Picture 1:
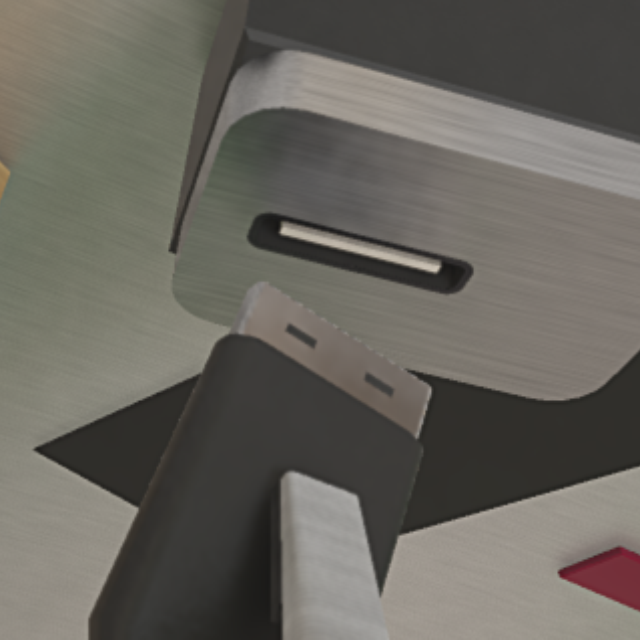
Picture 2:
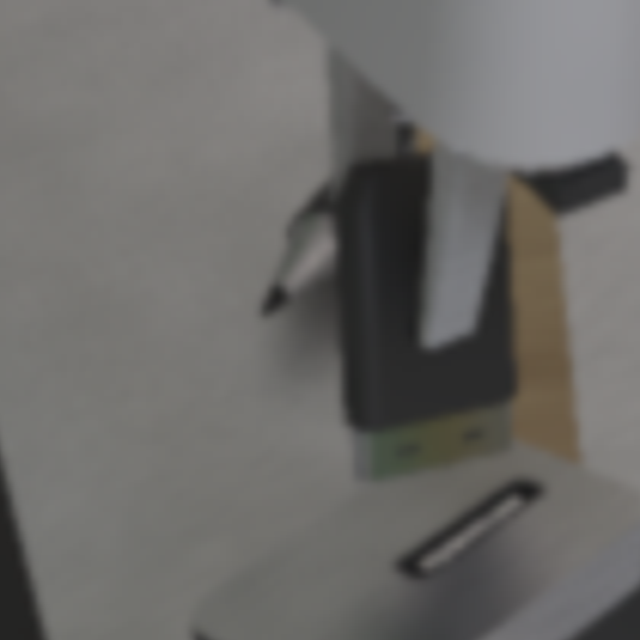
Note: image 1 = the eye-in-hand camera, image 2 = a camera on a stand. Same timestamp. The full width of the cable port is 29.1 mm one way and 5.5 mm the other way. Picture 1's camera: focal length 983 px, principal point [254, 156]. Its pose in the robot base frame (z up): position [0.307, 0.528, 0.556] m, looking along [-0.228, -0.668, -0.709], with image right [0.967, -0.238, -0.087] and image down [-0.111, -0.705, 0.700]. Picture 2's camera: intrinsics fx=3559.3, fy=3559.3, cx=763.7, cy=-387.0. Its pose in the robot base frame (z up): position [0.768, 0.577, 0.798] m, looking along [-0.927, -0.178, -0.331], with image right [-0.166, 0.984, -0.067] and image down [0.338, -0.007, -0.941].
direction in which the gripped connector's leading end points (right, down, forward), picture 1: [0.36, -0.73, 0.58]
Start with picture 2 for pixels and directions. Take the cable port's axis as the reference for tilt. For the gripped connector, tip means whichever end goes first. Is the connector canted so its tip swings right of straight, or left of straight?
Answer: Left
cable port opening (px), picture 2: [471, 527]
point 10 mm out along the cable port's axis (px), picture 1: [360, 314]
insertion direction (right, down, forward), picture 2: [0.07, 0.94, 0.33]
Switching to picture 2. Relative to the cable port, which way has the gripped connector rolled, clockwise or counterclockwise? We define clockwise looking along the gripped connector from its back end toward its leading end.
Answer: clockwise
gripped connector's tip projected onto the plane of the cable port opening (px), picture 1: [342, 284]
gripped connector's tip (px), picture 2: [434, 464]
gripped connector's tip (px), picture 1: [341, 339]
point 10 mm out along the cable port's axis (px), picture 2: [465, 474]
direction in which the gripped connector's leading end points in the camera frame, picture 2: [0.05, 1.00, 0.03]
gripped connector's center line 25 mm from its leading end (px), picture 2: [426, 312]
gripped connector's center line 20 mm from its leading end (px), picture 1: [290, 475]
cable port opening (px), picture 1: [360, 254]
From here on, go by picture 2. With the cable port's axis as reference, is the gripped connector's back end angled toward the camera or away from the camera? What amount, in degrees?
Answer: 17° away
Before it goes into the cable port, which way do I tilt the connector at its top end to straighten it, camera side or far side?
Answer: Camera side
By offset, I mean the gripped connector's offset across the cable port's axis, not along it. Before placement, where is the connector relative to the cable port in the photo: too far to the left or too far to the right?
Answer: It's too far to the left.
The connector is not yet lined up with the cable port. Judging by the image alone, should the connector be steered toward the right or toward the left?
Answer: Toward the right
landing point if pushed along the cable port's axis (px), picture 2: [440, 513]
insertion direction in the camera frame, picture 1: [0.09, -0.70, 0.71]
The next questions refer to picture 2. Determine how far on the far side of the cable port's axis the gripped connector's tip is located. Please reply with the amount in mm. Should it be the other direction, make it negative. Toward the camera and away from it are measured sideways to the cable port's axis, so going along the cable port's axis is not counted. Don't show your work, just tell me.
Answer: +5.3
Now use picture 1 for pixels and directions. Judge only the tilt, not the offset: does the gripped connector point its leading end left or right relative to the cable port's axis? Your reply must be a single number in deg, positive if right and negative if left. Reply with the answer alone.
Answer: +17
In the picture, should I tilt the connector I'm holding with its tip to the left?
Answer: Yes
